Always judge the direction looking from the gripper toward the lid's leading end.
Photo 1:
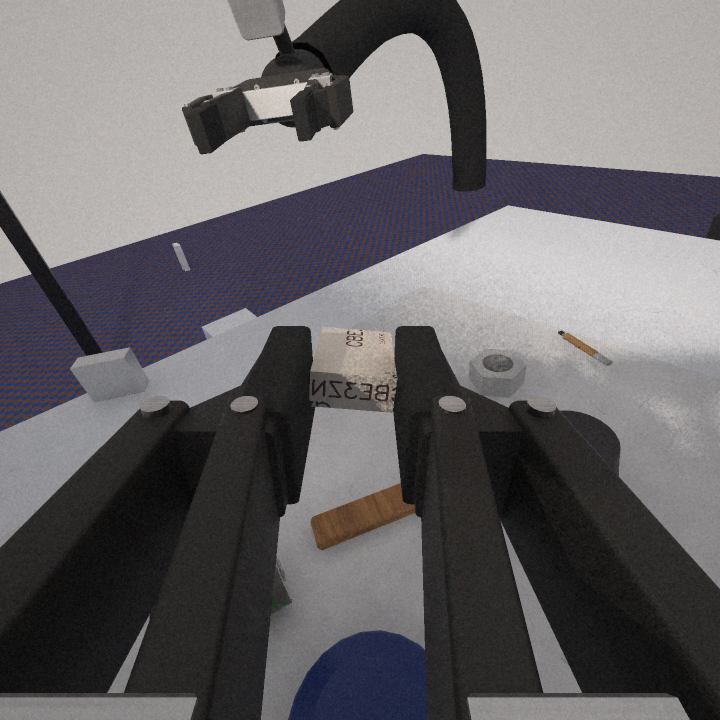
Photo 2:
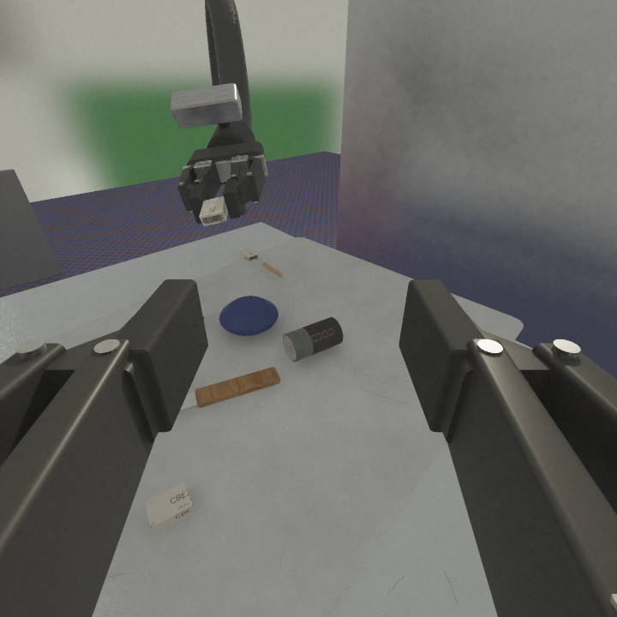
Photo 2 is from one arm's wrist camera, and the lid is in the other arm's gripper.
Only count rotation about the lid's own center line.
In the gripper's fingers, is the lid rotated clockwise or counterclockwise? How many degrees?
5° clockwise
